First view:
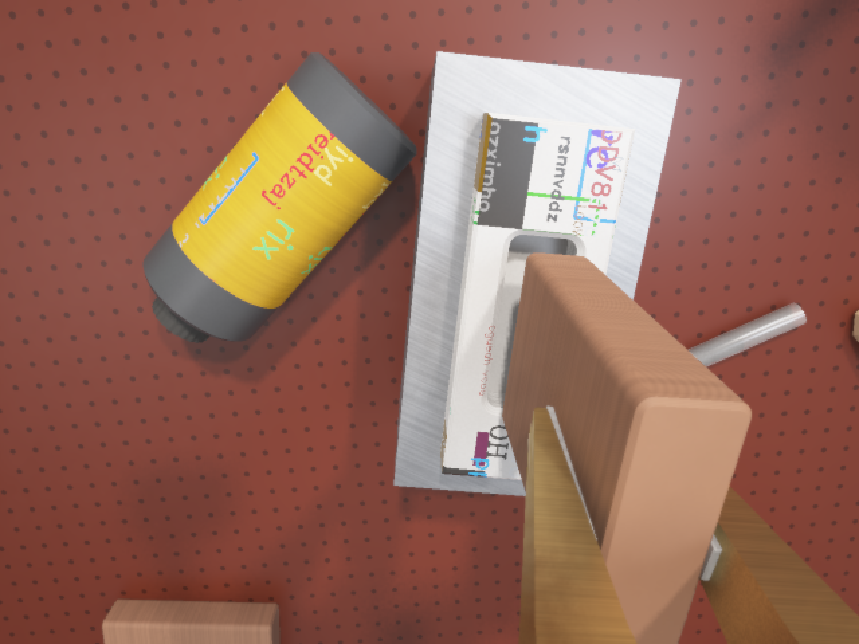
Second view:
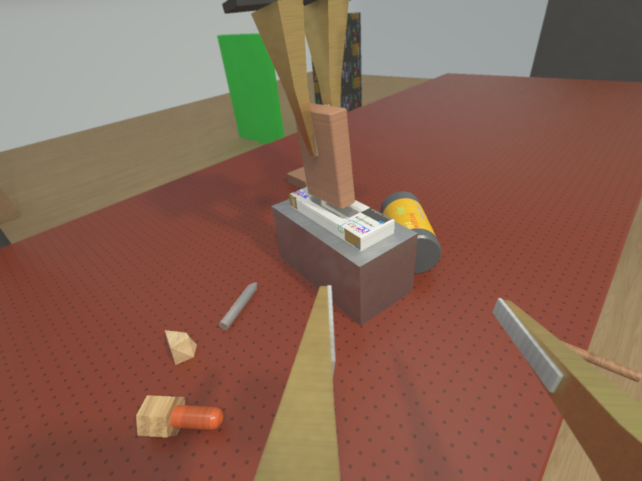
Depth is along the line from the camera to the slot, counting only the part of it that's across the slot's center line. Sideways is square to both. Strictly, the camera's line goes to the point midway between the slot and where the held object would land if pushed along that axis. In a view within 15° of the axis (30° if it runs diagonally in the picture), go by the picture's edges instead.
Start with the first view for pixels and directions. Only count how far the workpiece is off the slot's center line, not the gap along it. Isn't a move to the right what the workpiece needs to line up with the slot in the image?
No
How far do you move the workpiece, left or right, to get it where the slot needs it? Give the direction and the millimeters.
1 mm left
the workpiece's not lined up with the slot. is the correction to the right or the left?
to the left
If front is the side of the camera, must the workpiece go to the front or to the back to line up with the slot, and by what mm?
To the front, 2 mm.
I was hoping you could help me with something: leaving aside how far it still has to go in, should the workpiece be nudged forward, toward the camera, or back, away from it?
forward
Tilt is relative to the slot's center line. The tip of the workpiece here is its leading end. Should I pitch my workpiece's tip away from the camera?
Yes.
